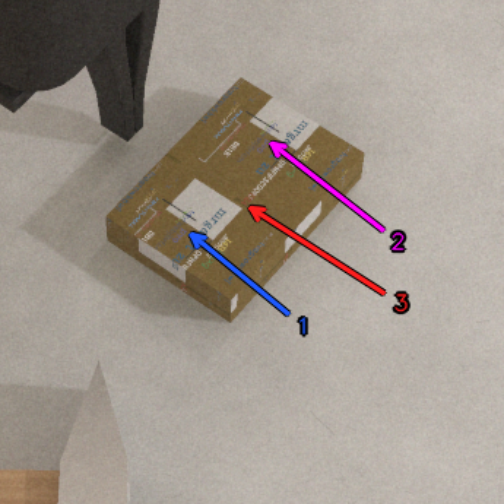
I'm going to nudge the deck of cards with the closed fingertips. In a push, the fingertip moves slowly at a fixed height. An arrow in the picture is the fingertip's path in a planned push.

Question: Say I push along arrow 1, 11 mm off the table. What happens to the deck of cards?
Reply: It slides, and turns clockwise by about 30° (seen from above).
